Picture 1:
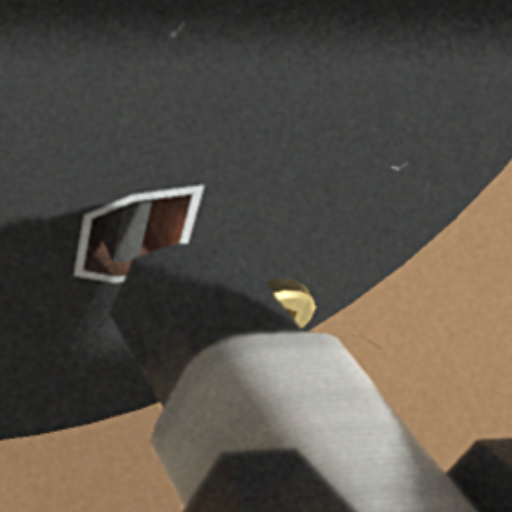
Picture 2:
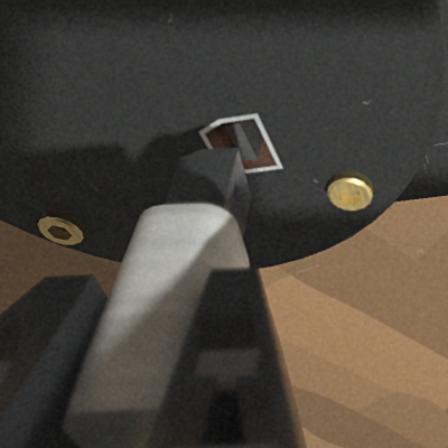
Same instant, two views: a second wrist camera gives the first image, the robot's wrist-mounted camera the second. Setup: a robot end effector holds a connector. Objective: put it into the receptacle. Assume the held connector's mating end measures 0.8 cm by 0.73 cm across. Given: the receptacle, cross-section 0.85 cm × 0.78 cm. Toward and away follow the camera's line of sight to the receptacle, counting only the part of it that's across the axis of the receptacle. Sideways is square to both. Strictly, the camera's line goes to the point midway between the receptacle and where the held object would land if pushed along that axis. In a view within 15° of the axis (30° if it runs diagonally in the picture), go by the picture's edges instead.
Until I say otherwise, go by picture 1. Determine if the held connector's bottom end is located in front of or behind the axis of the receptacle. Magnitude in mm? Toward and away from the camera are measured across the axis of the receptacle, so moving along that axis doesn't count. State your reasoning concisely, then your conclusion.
Picture 1: tip at [165, 282], receptacle at [134, 239]
Picture 2: tip at [216, 173], receptacle at [240, 146]
Let g be the gap along the axis, d the offset away from picture 1's camera, and s the offset to the right in picture 1
s ≈ 0.7 mm
In picture 1 it looks 4.1 mm out along the axis: 0.71 g + 0.7 d = 4.1
In picture 2 it looks -1.7 mm across the axis (right is positive): 0.89 d + 0.46 s = -1.7
Solving: g = 8.0 mm, d = -2.3 mm
So: in front, 2.3 mm
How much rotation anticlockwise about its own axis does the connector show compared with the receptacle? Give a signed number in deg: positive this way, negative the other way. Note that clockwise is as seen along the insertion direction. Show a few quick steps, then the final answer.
Across its tip, its midline runs from [119, 284] to [210, 280]
Matched to the receptacle, that would run from [117, 291] to [213, 274]
So it's rolled about 11° clockwise
So: -11
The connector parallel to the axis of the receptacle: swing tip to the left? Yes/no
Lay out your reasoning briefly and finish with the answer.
Tip at [165, 282]
10 mm back along its center line: [224, 373]
If it were straight, that would be at [211, 377]
The difference has a component of 14.5 px to the right
At about 16.0 px/mm, that's 14.5 / 16.0 = 0.9 mm
Its back end leans asin(0.9 / 10) = 5° that way, so its tip points to the left
So: no
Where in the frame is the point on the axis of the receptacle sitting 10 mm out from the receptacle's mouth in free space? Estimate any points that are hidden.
[172, 321]
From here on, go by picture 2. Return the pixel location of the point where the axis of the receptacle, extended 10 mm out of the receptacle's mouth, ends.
[223, 196]
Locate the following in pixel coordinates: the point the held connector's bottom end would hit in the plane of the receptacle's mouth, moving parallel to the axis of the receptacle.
[230, 133]
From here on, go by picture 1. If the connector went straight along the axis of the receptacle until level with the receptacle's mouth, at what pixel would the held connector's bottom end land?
[134, 218]
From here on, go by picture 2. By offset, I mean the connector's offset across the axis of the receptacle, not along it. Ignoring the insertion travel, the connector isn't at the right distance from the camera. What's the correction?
Move it farther from the camera.
